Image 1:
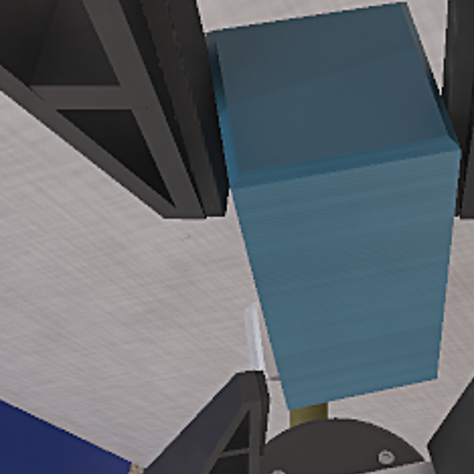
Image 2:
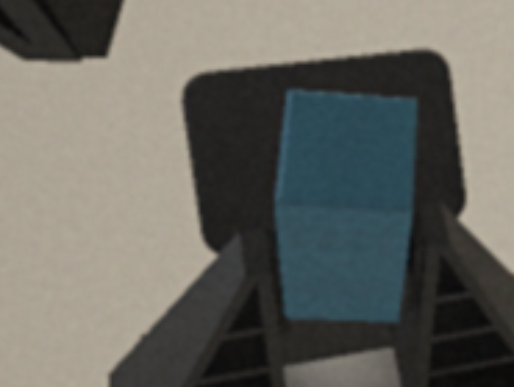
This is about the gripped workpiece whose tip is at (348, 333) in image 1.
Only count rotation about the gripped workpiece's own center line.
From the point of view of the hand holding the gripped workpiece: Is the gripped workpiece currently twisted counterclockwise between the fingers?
yes
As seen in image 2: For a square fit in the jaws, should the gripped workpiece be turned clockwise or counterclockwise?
counterclockwise
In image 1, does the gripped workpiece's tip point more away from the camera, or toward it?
away
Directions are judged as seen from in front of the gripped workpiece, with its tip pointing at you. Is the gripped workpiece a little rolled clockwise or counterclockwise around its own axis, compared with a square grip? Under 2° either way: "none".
clockwise
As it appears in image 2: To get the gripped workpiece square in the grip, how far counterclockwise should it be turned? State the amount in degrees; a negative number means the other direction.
13
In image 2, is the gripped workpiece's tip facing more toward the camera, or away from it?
toward
